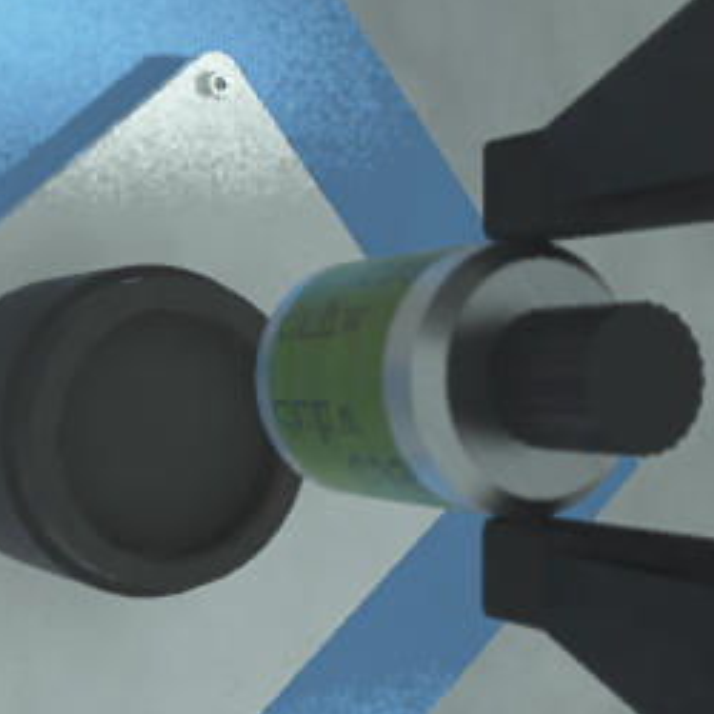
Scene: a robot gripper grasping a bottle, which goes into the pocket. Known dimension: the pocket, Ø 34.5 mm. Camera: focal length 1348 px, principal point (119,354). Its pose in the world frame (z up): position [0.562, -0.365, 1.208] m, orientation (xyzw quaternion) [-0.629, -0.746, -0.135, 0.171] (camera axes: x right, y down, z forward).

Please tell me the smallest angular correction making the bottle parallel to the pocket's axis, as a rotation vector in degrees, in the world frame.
[-2, 0, 0]
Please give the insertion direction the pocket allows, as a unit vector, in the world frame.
[0.00, 0.00, -1.00]
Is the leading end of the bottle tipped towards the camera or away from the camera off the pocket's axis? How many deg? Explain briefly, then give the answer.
Leading end at (348,378)
30 mm back along its center line: (530,378)
If it were straight, that would be at (541,379)
The difference has a component of 10.6 px towards the camera
At about 8.66 px/mm, that's 10.6 / 8.66 = 1.2 mm
Its back end leans asin(1.2 / 30) = 2° that way, so its leading end points away from the camera
Answer: Away, 2°
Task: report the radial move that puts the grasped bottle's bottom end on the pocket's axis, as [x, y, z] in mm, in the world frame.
[7.5, 1.2, 0.0]
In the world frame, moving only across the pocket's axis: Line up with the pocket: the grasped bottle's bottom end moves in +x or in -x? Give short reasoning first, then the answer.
Move down in the image ≈ 7.6 mm, along [0.99, 0.12, 0.00]
Move away from the camera ≈ 0.4 mm, along [-0.12, 0.99, 0.00]
x: 7.6 × 0.99 + 0.4 × -0.12 = 7.5 mm
Answer: +x
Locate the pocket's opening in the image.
(178,432)
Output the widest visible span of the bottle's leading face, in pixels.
192 px
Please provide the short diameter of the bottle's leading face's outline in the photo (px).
164 px
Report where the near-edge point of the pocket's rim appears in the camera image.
(62,428)
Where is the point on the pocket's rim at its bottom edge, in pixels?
(173,559)
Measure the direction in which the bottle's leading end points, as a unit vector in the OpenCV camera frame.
[-0.39, 0.01, 0.92]
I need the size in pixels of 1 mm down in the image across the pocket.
7.3
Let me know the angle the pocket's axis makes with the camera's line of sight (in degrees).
28°
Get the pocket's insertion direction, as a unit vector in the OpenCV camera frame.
[-0.42, 0.01, 0.91]
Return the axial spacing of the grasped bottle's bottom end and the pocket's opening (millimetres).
40.0 mm
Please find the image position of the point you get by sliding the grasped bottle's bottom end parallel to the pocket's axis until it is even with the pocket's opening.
(178,377)
